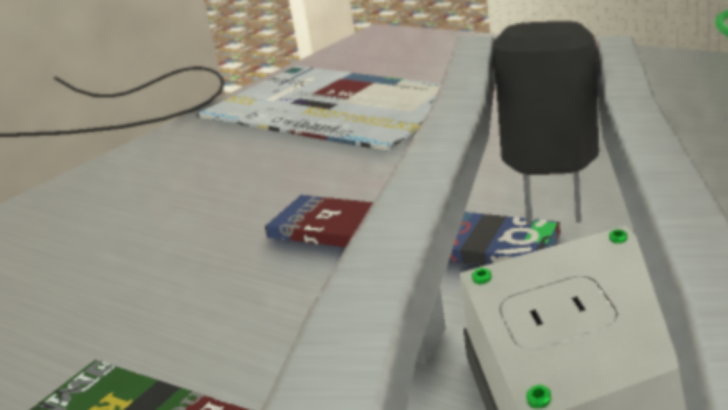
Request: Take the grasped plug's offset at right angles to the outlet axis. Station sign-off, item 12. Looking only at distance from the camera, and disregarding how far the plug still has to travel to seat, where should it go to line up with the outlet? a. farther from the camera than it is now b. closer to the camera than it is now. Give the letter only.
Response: a

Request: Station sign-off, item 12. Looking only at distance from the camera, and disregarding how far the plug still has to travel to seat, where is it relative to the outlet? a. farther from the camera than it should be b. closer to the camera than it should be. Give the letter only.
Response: b

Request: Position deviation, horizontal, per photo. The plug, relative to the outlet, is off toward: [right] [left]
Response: Right

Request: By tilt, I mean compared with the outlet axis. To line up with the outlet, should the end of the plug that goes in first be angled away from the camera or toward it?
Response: away

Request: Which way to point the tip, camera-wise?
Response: Away from the camera.

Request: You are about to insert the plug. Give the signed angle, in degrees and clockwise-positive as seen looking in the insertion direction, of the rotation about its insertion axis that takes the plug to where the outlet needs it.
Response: -21°

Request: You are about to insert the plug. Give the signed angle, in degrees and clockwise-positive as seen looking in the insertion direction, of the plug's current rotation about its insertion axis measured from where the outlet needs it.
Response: +21°
